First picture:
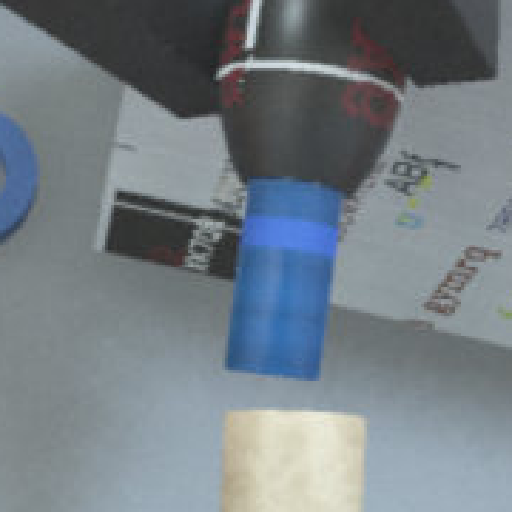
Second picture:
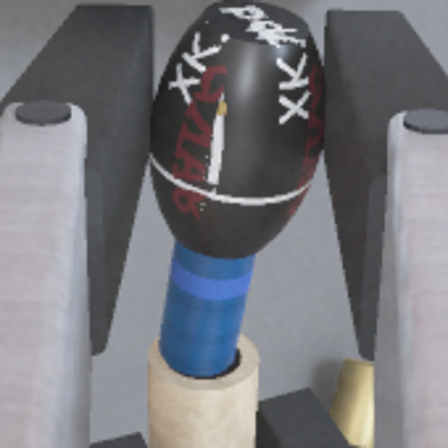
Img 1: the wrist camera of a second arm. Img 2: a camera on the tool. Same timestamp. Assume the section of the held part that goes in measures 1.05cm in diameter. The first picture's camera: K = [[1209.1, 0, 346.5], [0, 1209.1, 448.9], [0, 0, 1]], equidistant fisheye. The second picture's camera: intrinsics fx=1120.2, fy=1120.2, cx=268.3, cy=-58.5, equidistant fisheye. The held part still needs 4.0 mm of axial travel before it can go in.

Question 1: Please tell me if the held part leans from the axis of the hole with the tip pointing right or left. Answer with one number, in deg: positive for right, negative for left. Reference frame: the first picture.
-5
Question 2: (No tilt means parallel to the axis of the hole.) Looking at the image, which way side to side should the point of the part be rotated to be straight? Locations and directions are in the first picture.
Right
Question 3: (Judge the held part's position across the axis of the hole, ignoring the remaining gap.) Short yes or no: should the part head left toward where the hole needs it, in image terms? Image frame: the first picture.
No
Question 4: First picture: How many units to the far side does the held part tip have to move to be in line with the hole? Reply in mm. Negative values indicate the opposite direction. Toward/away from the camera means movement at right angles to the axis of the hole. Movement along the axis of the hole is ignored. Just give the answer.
3.5
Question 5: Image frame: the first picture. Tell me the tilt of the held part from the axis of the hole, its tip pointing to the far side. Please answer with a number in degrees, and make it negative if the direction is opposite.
6
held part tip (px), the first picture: x=271, y=375
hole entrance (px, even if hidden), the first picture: x=295, y=416
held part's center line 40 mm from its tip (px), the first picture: x=320, y=19
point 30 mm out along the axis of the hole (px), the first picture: x=307, y=154
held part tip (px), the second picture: x=196, y=351
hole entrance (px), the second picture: x=203, y=356
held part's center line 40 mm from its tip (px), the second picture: x=243, y=94
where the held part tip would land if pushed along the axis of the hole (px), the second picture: x=195, y=374
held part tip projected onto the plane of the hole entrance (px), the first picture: x=269, y=413
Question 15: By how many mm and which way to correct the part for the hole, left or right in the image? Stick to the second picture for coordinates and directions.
1.0 mm right
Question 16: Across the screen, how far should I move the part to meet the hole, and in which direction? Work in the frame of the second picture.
1.0 mm to the right
